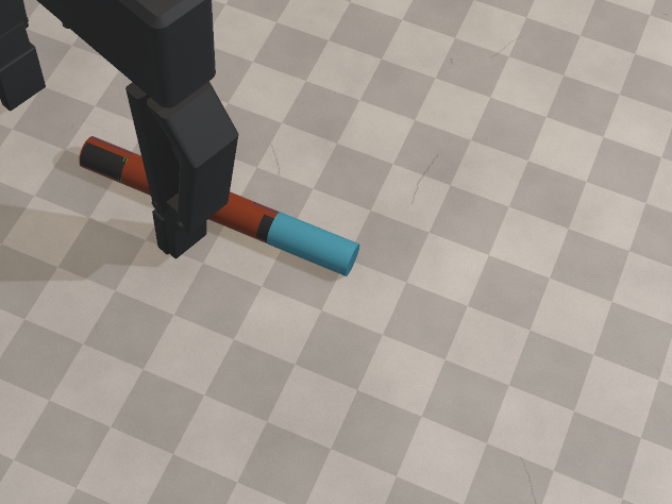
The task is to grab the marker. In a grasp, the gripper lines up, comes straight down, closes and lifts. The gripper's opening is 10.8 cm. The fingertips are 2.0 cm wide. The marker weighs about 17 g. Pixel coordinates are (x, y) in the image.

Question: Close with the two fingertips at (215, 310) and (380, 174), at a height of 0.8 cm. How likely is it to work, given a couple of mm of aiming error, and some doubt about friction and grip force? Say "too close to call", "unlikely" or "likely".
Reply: likely
